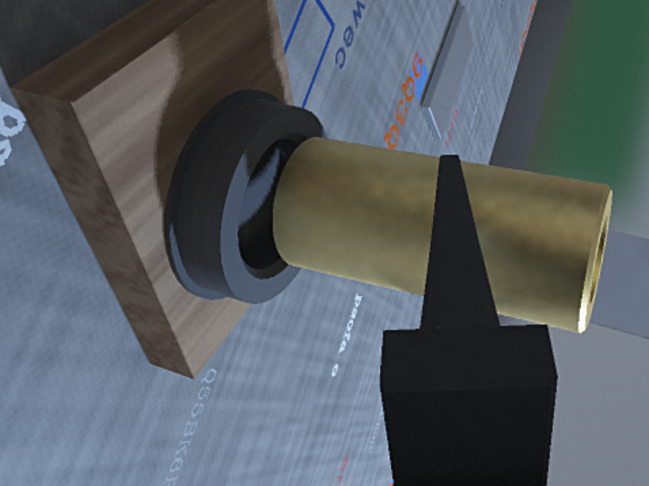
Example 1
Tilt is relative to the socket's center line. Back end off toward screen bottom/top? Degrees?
Toward screen top, 3°

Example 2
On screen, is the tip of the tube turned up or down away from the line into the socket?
down

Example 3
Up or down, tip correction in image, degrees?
Up 3°

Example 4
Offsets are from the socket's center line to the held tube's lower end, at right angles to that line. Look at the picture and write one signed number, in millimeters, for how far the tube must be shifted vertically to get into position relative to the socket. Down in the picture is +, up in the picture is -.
+2.8 mm

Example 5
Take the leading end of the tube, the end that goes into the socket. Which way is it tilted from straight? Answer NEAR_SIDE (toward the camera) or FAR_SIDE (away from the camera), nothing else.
FAR_SIDE

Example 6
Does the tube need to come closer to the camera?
Yes.

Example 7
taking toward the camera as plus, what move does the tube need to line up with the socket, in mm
+4.2 mm
